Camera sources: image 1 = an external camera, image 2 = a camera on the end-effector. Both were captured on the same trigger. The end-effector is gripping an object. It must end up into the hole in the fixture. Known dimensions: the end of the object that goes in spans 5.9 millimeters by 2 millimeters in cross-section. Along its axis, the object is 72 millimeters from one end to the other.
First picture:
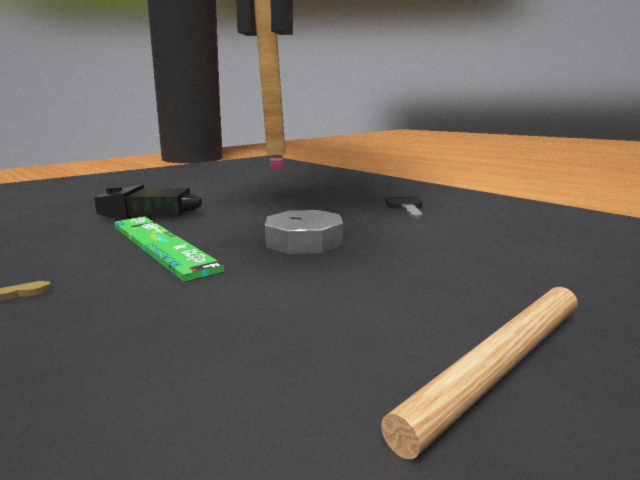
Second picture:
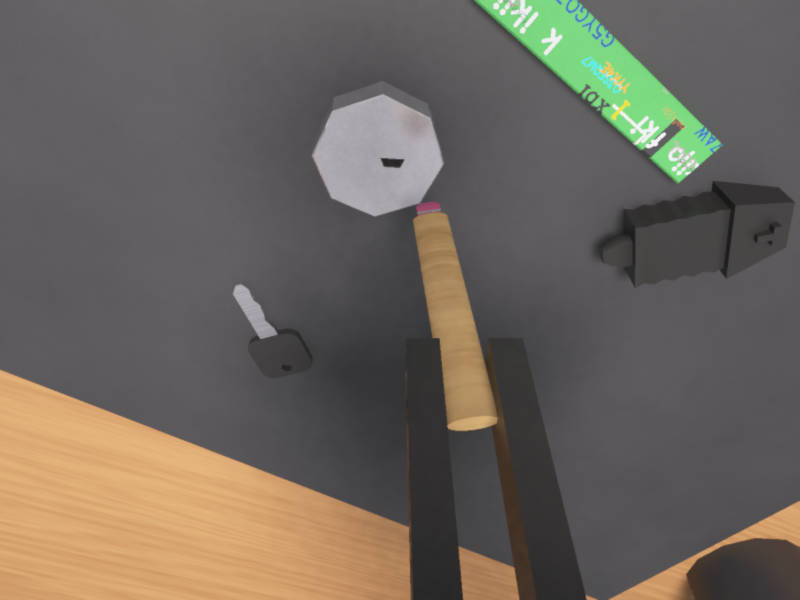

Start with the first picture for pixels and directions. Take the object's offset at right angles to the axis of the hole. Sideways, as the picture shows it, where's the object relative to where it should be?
Too far left
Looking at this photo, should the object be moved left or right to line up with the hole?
It should be moved right.
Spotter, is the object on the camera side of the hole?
No
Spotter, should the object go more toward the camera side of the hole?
Yes
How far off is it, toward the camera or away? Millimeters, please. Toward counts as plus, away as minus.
-3.7 mm
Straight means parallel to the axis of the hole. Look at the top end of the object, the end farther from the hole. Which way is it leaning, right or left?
Left
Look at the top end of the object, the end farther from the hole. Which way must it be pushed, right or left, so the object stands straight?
Right
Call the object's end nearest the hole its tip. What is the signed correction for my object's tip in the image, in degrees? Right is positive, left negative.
-2.1°
